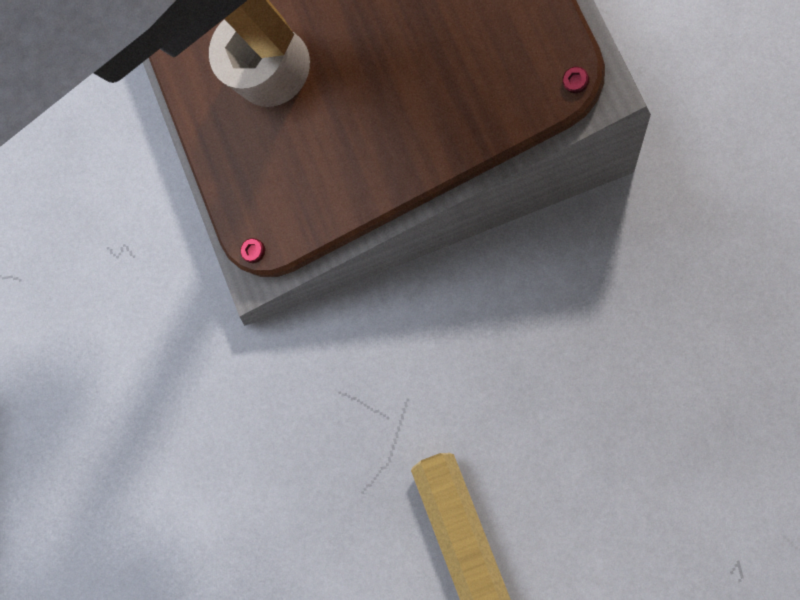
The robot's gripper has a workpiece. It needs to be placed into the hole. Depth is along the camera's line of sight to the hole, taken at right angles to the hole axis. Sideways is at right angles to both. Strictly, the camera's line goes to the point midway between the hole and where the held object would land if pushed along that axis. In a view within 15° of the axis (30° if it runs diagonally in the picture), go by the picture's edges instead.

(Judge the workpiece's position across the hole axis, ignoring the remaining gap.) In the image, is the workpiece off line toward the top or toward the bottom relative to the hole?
Toward the top

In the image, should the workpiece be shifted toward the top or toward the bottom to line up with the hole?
Toward the bottom

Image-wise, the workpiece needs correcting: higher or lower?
Lower

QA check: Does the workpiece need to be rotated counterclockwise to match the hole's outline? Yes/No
No

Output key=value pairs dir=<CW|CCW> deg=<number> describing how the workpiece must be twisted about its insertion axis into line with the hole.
dir=CW deg=9.9

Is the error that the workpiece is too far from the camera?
No

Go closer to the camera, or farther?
Farther.

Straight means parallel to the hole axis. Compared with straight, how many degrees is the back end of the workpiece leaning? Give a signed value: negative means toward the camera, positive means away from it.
-6.6°

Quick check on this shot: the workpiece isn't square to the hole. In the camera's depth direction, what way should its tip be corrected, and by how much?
Toward the camera, 6.6°

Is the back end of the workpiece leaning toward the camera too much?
Yes
